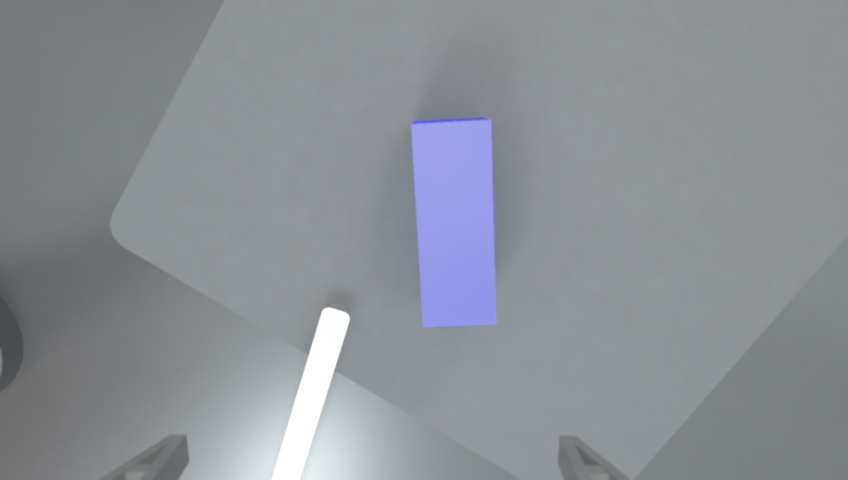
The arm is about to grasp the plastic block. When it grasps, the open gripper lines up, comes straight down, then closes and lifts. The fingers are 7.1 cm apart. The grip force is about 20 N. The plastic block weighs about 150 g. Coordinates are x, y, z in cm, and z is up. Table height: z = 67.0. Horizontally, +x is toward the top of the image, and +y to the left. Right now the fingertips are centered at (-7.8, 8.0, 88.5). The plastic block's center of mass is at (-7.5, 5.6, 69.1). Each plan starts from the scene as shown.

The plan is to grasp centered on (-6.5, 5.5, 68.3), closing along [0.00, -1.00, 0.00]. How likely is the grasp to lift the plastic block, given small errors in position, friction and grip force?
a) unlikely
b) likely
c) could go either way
b

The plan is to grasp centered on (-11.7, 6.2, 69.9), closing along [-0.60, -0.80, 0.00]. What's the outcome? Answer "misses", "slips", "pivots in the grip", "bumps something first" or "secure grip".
slips

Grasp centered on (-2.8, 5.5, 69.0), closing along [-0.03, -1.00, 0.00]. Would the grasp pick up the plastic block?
Yes.
